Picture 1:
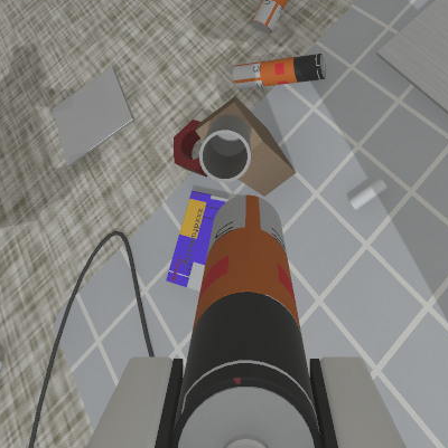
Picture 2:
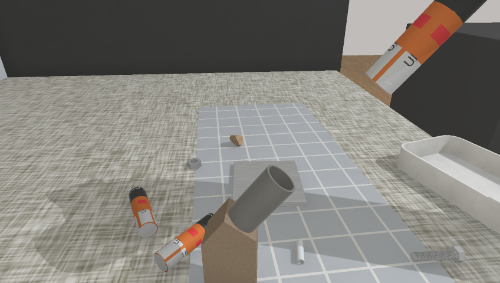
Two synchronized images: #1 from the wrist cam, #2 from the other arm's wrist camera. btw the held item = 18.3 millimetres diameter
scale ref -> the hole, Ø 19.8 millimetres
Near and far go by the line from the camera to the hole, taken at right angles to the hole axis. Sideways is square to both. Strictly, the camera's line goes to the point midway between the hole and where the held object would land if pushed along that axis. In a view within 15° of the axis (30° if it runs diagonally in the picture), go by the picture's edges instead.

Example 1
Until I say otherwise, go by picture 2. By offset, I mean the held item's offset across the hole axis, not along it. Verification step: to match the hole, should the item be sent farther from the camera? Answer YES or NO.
NO
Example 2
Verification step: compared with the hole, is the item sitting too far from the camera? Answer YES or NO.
YES
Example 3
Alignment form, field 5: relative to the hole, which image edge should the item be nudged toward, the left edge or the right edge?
Left edge
